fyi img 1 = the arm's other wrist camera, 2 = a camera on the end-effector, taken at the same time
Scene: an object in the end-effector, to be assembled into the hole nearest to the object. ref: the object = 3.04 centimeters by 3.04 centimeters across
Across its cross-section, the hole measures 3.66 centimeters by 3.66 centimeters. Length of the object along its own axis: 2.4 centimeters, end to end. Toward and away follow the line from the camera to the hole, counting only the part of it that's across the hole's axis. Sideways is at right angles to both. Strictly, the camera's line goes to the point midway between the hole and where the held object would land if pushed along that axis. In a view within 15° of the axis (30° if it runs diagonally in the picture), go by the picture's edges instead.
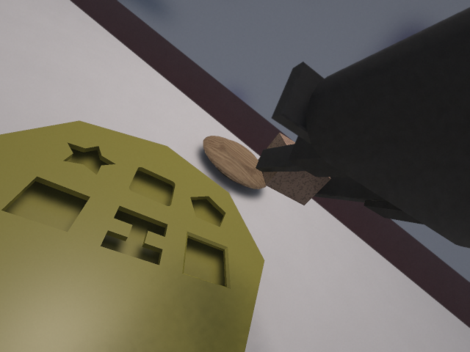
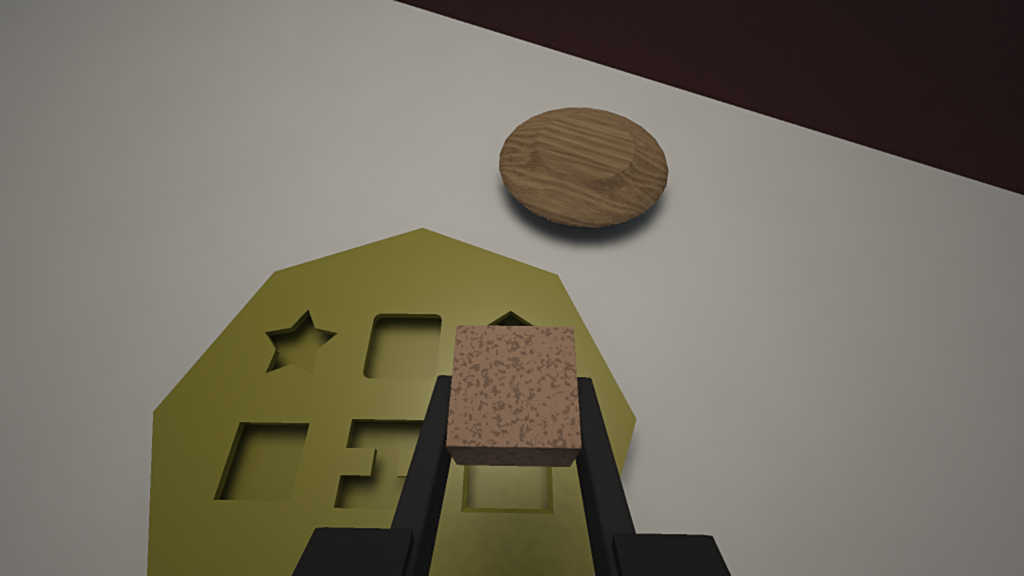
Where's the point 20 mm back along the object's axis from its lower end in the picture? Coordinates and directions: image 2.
(514, 386)
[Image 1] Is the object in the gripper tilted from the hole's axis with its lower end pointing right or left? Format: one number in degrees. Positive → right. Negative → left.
0
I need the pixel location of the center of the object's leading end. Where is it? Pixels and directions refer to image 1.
(279, 181)
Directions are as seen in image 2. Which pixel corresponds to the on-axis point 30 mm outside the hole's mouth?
(507, 450)
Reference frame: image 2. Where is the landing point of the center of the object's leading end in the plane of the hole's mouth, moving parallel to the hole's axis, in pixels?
(513, 465)
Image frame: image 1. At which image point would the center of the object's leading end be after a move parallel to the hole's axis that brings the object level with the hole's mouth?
(210, 260)
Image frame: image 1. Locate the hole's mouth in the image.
(207, 258)
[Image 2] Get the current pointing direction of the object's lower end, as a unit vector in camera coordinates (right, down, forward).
[0.01, 0.52, 0.85]
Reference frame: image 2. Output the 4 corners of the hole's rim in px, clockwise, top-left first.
(471, 423), (546, 424), (548, 508), (465, 507)
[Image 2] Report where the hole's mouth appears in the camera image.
(508, 464)
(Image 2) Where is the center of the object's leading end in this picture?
(514, 410)
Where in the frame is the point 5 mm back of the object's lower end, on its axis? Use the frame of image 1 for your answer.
(284, 176)
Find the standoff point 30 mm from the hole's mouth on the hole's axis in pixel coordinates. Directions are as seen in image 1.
(228, 235)
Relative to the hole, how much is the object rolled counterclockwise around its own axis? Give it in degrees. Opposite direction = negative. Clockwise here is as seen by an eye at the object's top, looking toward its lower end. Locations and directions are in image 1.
0
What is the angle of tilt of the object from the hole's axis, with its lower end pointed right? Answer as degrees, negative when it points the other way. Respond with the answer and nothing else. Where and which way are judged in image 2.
0
